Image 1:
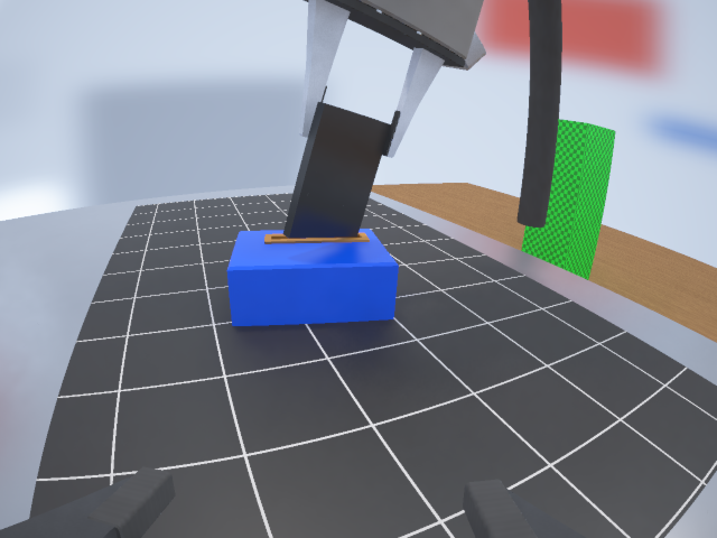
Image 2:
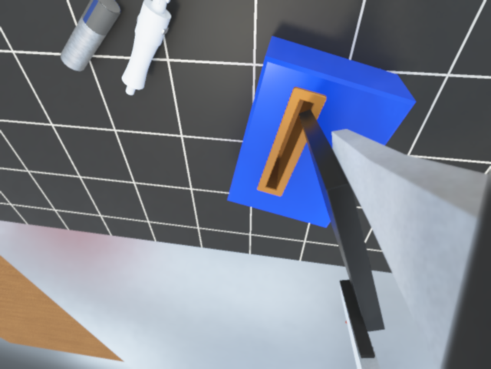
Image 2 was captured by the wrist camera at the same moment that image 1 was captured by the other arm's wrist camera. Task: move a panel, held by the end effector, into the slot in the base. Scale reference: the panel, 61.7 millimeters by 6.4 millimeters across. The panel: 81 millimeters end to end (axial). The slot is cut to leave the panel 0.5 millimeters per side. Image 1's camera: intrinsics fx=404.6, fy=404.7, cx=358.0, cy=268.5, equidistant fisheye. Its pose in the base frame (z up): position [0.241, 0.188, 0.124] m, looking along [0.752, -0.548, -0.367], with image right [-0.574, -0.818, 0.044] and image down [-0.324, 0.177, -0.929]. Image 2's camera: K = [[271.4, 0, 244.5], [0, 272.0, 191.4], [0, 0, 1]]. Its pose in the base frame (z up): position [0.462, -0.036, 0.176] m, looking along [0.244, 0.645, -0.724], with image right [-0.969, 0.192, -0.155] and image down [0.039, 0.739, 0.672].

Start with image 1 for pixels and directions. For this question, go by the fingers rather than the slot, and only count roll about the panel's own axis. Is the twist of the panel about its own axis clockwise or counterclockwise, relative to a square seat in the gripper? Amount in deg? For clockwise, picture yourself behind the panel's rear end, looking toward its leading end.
counterclockwise, 9.7°
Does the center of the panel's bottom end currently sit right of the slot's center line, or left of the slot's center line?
right
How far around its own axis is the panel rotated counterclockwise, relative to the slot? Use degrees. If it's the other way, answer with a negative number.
36.1
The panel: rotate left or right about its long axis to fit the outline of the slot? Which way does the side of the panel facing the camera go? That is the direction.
left
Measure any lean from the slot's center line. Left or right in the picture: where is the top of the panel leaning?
Right
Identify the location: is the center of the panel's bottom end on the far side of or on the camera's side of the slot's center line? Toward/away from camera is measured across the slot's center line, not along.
camera's side
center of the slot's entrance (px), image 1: [316, 236]
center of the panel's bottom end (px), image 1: [322, 235]
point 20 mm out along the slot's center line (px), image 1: [316, 208]
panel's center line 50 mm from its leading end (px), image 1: [343, 161]
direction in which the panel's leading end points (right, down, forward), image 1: [-0.28, 0.90, 0.33]
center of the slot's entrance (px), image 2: [286, 151]
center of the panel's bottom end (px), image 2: [319, 163]
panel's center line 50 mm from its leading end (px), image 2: [338, 212]
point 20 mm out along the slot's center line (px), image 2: [284, 172]
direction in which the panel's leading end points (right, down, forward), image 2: [0.08, -0.49, 0.87]
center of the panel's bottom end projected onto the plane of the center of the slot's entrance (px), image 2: [318, 156]
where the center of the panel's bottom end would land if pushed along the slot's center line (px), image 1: [322, 244]
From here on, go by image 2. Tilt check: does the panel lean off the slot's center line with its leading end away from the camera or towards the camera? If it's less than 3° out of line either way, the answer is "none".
away
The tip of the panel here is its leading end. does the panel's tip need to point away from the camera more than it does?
no
